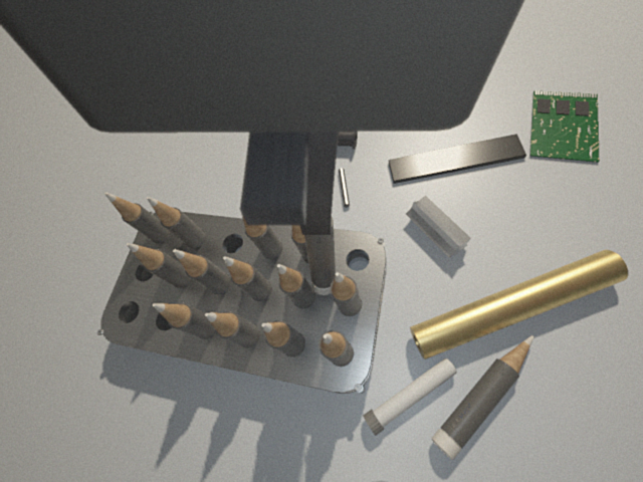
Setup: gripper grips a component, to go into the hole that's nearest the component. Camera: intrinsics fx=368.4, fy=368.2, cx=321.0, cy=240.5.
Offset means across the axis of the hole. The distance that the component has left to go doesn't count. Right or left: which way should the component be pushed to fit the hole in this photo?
It should be pushed to the right.

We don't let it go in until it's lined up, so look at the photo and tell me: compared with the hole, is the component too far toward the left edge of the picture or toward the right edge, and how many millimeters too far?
Toward the left edge, 26.6 mm

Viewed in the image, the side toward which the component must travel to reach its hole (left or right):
Right

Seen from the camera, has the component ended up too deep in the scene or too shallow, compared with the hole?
Too shallow

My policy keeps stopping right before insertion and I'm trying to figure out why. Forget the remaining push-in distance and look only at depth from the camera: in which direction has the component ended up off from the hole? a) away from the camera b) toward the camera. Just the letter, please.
b

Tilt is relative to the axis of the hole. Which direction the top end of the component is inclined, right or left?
It is inclined to the right.

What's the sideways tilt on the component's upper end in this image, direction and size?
Right, 10°

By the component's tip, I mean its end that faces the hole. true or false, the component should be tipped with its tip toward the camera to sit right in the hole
false

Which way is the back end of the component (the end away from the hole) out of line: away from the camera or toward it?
Away from the camera
